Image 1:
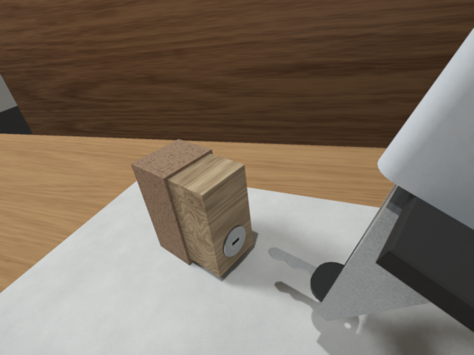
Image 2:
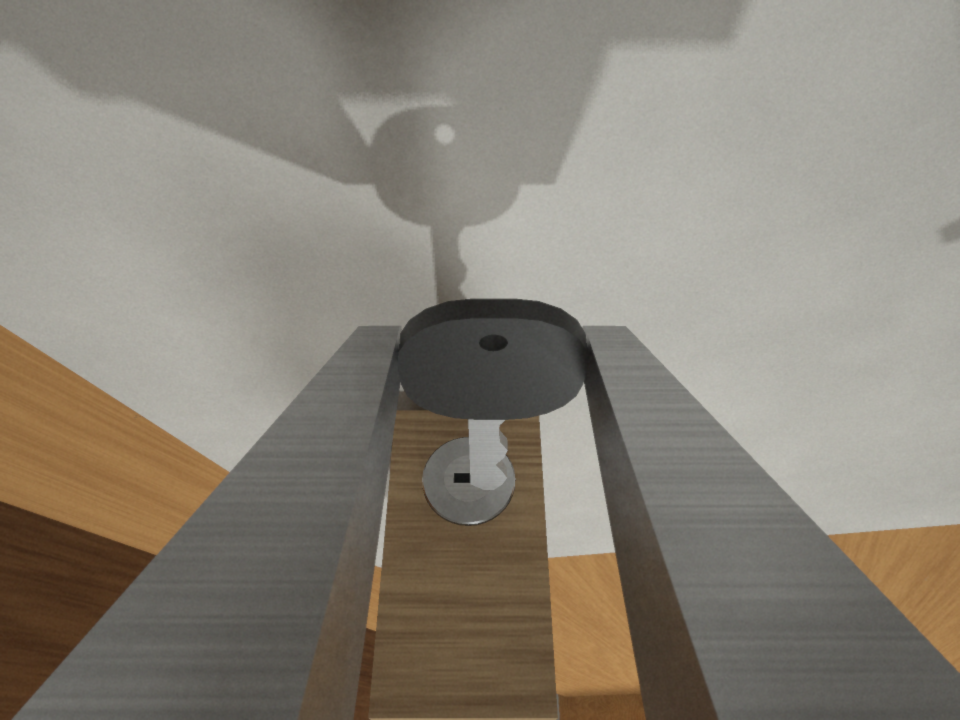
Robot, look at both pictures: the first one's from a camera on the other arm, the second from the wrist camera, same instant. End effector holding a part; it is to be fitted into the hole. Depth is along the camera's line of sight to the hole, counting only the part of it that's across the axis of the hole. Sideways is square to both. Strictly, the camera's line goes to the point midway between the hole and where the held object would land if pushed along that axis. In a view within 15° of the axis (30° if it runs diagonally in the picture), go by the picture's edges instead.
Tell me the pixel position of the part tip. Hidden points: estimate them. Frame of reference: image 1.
(269, 250)
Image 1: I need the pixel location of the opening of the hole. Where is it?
(235, 241)
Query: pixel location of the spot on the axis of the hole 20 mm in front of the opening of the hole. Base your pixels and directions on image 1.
(256, 252)
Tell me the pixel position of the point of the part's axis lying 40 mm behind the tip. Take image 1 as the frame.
(326, 279)
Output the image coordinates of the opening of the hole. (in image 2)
(468, 478)
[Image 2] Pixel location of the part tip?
(488, 484)
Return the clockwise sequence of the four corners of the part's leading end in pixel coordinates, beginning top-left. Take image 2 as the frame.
(483, 479), (494, 479), (494, 489), (483, 489)
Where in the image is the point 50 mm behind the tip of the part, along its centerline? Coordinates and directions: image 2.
(492, 351)
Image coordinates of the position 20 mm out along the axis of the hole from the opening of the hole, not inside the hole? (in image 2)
(467, 446)
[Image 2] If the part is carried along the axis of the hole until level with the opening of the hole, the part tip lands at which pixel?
(487, 537)
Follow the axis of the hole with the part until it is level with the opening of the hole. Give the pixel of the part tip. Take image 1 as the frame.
(228, 229)
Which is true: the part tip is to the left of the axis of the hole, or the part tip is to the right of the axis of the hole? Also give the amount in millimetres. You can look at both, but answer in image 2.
right, 5 mm
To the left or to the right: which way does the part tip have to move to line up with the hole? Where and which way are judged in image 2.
left
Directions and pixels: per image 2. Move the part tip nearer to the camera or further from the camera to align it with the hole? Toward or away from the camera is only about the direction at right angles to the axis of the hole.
further
